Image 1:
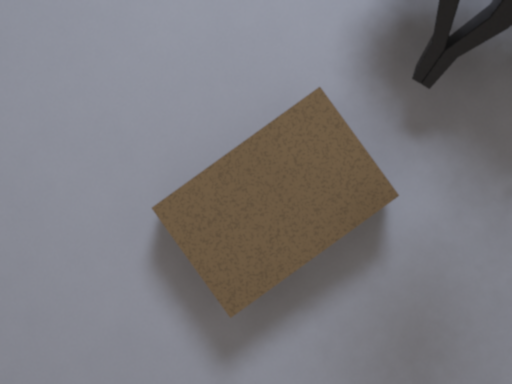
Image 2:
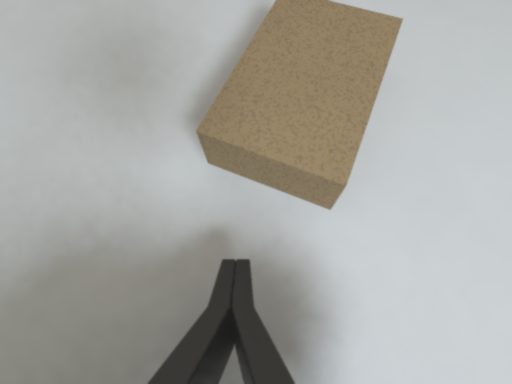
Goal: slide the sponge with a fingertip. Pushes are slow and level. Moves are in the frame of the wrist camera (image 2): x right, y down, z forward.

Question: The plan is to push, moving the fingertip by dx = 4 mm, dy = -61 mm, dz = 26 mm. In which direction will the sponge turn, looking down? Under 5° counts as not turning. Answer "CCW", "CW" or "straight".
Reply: CW

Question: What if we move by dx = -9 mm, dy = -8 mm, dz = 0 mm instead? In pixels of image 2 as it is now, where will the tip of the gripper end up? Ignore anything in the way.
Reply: [214, 260]
